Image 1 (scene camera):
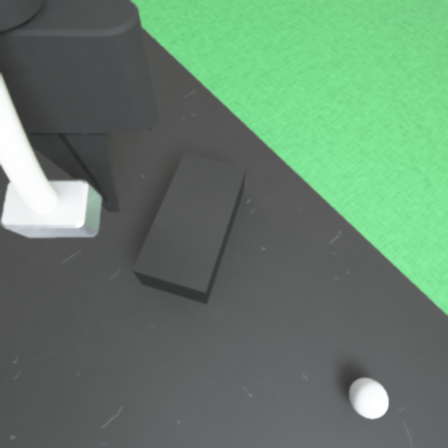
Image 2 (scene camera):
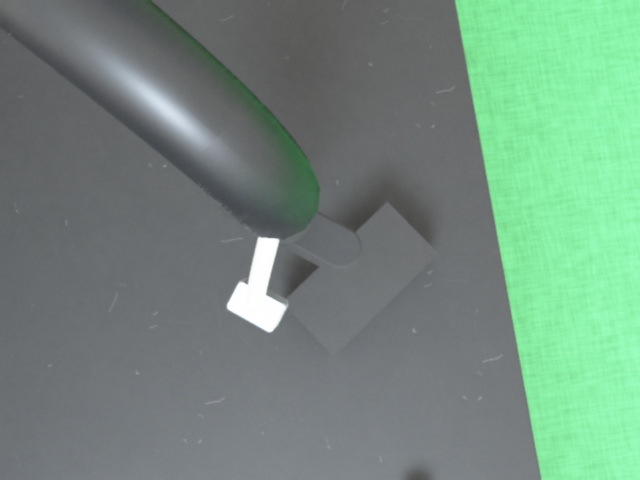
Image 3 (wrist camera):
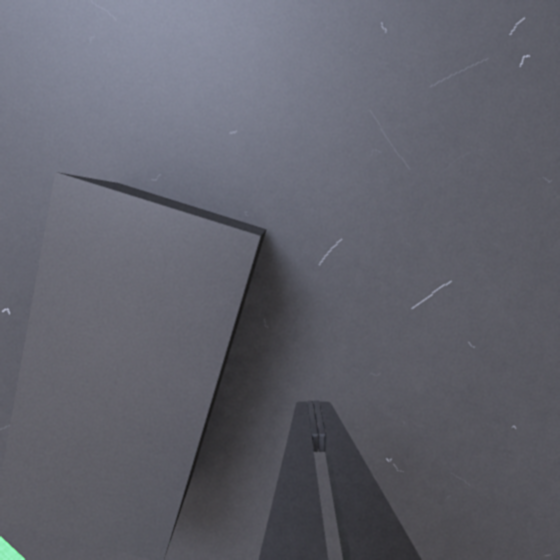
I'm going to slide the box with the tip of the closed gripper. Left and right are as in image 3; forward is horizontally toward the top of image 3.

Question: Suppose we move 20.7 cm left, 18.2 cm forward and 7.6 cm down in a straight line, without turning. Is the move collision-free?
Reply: No
